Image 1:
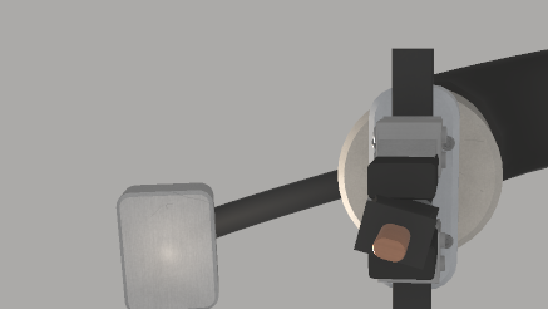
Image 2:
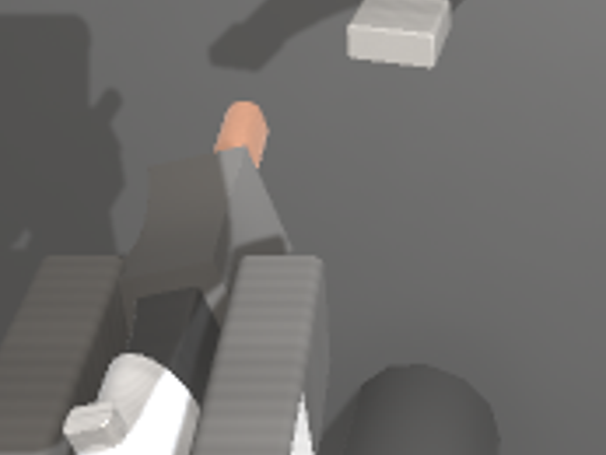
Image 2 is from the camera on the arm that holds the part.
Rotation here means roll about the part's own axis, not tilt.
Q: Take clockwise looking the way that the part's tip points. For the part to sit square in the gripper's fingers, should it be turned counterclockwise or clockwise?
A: clockwise
